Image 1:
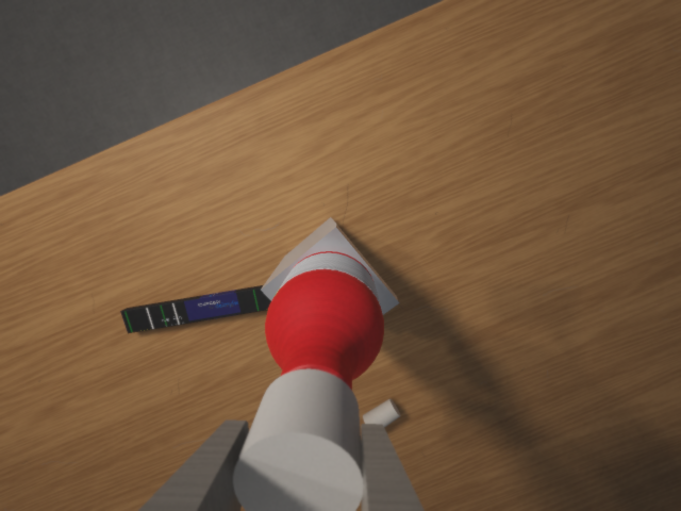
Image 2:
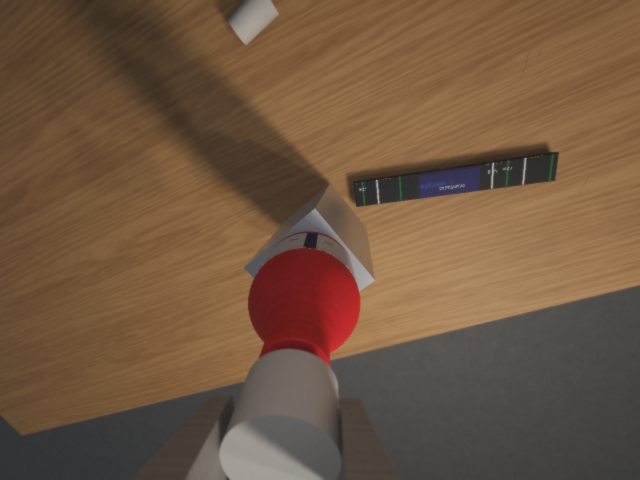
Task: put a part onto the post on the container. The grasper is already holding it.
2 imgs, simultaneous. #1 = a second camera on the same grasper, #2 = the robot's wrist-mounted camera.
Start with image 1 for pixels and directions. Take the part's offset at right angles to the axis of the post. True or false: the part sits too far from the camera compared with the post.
False
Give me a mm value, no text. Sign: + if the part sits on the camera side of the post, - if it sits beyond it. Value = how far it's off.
1
